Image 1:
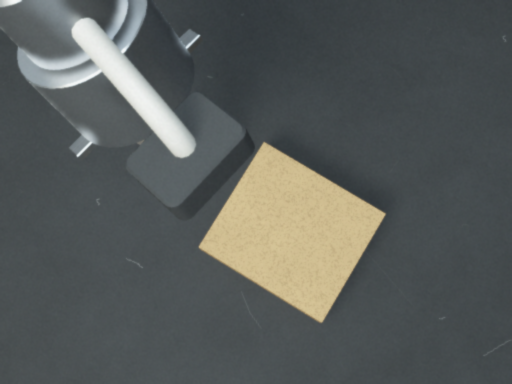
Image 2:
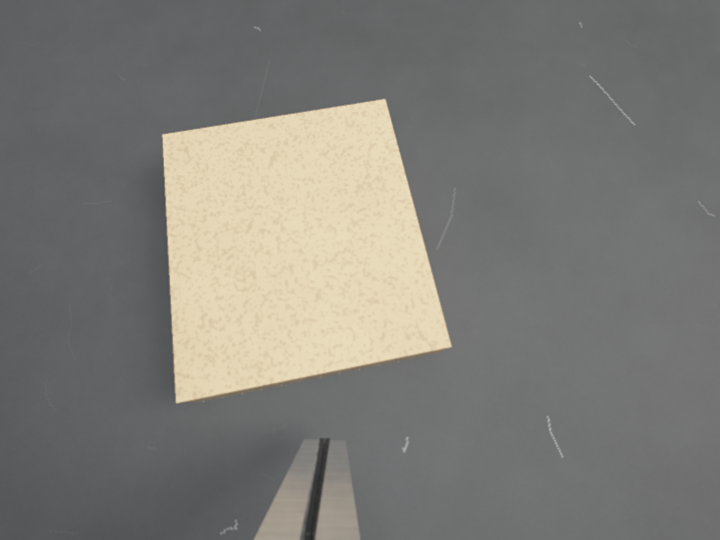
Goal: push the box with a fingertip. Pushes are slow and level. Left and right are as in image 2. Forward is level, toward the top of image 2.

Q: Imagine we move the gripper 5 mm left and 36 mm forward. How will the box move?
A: It slides along with almost no turn.

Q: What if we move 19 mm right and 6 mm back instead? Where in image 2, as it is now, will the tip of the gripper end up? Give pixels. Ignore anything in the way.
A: (384, 467)
